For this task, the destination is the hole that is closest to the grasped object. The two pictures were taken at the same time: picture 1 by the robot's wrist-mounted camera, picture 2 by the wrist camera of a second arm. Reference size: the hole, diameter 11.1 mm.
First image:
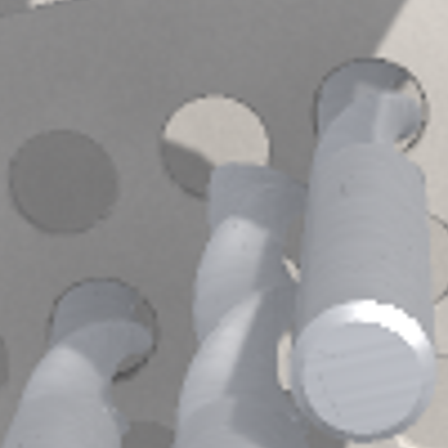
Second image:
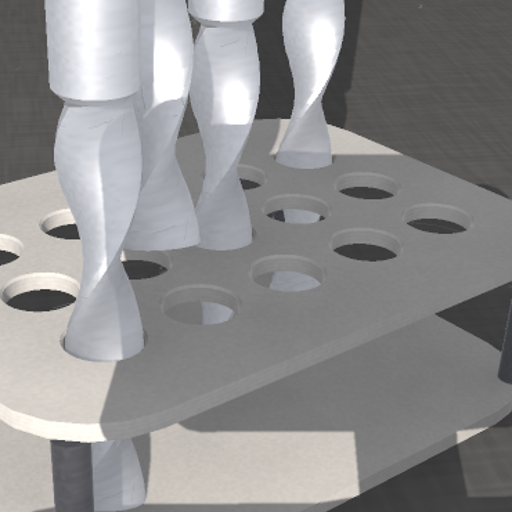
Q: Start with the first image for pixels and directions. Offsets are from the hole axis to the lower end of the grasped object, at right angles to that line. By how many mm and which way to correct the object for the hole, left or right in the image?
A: 5 mm left

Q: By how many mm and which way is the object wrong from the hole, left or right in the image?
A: 5 mm right

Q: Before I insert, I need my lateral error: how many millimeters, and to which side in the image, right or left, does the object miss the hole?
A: 5 mm, right

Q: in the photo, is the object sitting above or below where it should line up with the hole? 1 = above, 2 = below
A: 2

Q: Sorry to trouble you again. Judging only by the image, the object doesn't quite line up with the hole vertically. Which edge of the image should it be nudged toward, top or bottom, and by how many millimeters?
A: Top, 2 mm

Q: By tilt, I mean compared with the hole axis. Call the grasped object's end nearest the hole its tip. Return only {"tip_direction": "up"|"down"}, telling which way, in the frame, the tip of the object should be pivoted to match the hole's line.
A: {"tip_direction": "down"}

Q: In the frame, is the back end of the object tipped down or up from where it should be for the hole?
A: down
